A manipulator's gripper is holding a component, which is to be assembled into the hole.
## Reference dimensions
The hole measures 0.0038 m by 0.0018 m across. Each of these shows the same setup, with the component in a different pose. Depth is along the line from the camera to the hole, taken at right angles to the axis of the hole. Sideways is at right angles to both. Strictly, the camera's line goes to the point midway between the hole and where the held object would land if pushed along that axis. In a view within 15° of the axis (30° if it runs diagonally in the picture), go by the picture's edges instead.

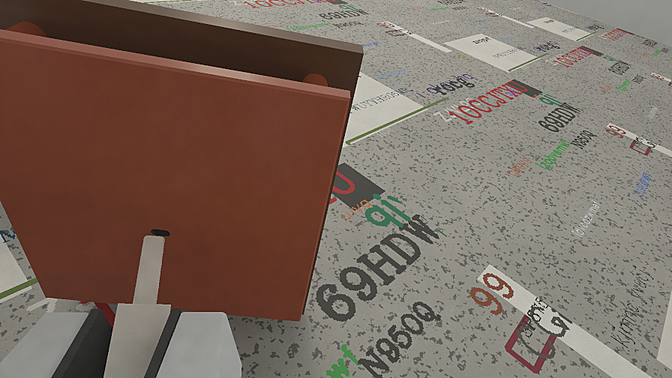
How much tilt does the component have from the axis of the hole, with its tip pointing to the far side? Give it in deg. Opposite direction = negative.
-4
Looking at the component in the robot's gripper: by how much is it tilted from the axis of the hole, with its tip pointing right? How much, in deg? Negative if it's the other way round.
-14
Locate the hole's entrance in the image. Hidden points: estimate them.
(160, 232)
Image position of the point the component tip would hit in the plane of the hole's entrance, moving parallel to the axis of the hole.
(165, 215)
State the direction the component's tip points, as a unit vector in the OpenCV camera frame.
[-0.18, -0.76, 0.63]

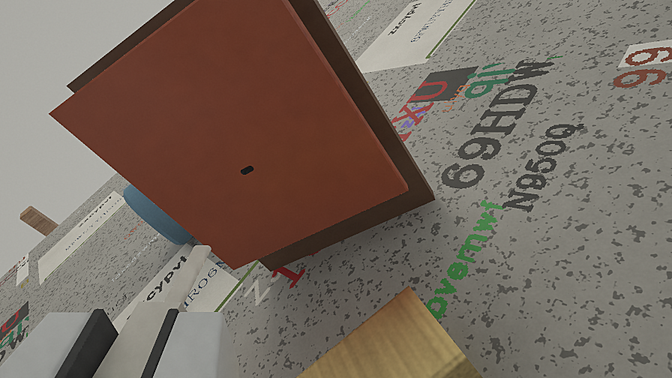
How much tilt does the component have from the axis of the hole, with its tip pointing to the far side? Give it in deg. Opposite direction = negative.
-4
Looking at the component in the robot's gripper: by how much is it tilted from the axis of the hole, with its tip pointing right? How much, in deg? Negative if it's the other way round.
6
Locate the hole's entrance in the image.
(247, 170)
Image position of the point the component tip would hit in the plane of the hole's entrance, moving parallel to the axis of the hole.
(235, 161)
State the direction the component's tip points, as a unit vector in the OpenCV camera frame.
[0.12, -0.63, 0.77]

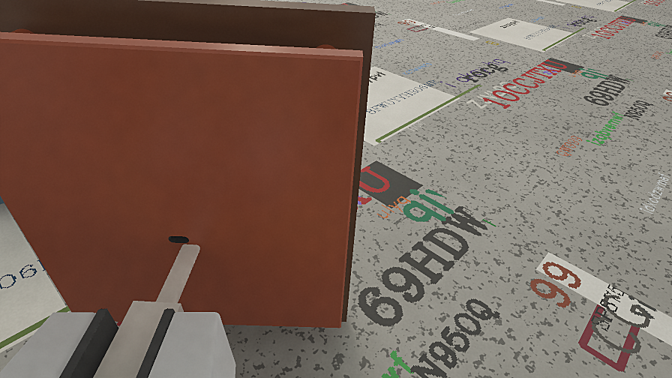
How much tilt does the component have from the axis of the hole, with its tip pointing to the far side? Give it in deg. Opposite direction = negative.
-3
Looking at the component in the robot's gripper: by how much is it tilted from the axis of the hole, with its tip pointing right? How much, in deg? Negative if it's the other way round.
1
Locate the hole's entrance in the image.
(178, 239)
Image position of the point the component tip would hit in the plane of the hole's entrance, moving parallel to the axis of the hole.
(191, 246)
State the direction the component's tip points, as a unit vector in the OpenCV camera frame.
[0.04, -0.64, 0.77]

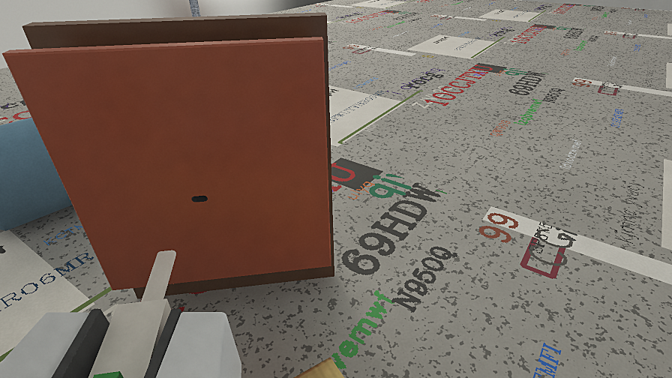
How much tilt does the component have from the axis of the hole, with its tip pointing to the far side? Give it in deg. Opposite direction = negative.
-1
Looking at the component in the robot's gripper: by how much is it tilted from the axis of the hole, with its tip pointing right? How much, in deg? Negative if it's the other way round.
-1
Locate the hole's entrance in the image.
(199, 198)
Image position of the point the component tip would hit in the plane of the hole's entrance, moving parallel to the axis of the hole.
(188, 189)
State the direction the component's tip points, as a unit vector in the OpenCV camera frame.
[-0.15, -0.56, 0.82]

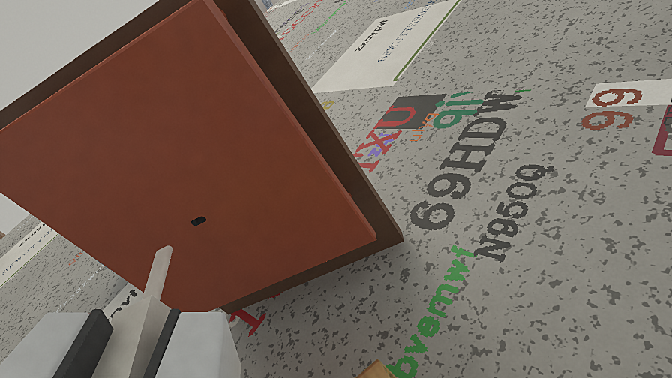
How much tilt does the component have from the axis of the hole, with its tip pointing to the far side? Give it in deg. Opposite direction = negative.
3
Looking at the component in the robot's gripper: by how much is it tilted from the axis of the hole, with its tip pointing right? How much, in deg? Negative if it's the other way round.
-5
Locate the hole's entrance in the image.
(198, 221)
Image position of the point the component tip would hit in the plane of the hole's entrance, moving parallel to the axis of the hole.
(182, 204)
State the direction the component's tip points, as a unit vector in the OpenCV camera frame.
[-0.16, -0.60, 0.79]

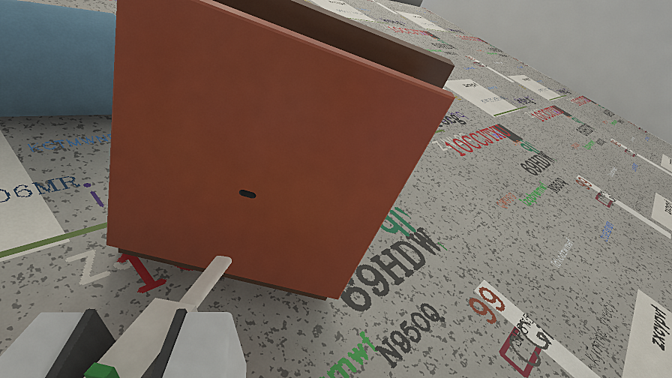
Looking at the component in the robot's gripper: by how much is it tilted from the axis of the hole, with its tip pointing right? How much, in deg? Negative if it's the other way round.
16
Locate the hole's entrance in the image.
(247, 194)
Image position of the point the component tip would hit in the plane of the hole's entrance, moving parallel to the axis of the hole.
(240, 206)
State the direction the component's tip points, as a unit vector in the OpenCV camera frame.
[0.25, -0.49, 0.83]

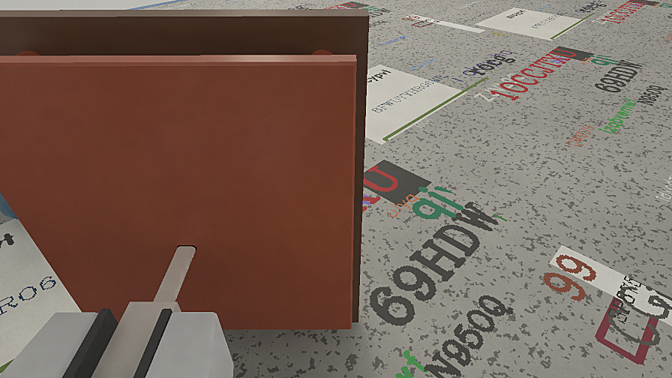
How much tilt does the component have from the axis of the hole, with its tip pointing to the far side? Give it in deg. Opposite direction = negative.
0
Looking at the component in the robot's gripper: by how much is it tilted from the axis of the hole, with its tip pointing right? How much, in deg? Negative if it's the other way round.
0
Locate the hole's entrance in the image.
(186, 248)
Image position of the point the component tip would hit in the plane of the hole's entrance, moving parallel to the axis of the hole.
(186, 248)
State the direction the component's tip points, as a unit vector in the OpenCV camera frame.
[0.00, -0.61, 0.79]
